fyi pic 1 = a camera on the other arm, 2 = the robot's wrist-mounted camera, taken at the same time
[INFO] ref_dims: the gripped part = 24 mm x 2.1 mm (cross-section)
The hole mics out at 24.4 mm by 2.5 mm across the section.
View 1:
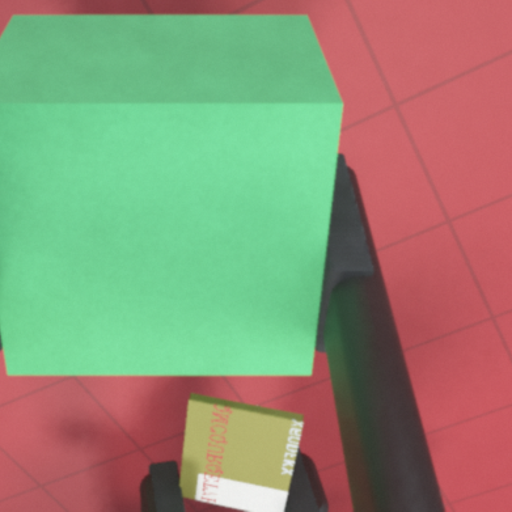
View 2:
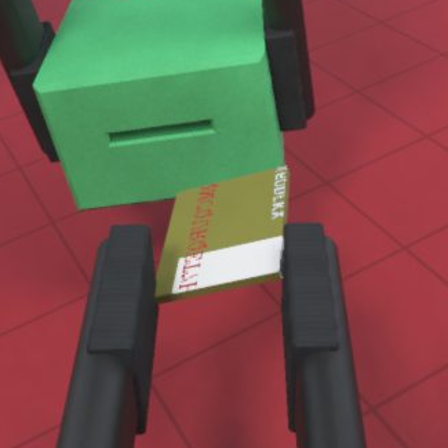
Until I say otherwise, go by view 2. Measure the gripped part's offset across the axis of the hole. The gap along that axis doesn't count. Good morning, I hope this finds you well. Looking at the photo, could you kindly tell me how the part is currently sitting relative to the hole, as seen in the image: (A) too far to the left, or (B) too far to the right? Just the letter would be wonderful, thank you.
B
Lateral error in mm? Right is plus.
17 mm
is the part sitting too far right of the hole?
yes
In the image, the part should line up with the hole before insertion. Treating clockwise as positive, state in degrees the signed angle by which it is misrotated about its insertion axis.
-10°
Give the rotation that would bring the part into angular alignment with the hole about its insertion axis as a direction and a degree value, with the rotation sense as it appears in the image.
clockwise 10 deg
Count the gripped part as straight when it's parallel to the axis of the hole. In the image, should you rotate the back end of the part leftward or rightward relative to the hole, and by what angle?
Rightward, 4°
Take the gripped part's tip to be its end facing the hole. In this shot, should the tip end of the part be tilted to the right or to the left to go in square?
It should be tilted to the left.
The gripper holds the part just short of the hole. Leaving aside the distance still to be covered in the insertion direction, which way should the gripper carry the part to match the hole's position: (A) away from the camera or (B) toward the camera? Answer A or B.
A
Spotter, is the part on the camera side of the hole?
Yes
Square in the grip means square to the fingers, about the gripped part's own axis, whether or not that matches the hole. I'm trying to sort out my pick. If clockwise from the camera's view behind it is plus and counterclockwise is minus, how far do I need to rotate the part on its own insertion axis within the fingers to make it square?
19°
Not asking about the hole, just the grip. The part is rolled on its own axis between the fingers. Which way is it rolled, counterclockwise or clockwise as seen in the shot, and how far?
Counterclockwise, 19°
